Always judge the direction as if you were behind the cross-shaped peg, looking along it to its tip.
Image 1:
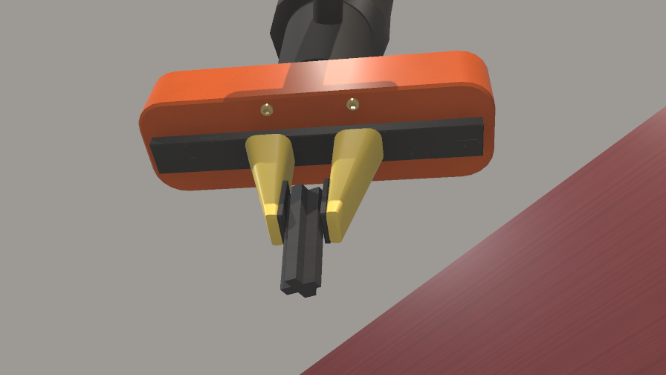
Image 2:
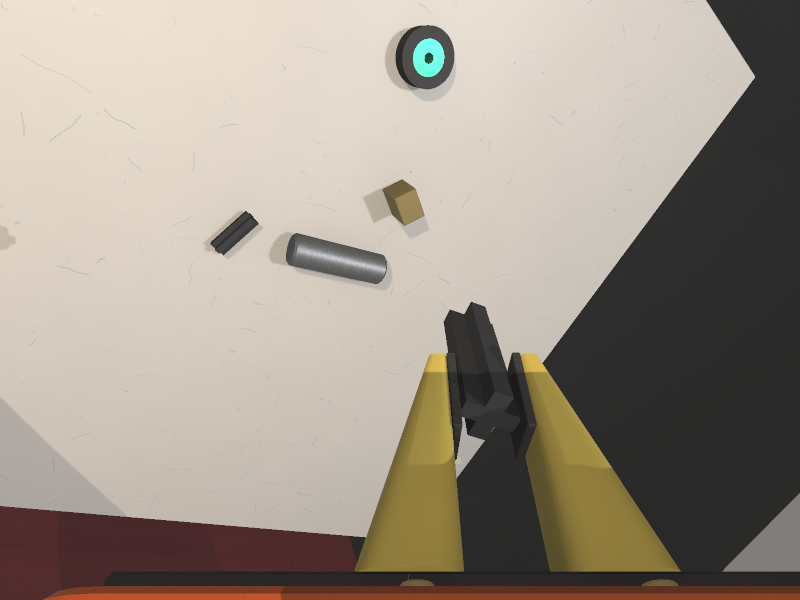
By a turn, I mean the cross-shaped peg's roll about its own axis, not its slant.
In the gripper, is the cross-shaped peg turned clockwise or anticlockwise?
Clockwise
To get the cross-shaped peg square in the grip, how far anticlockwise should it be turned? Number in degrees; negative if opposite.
+21.5
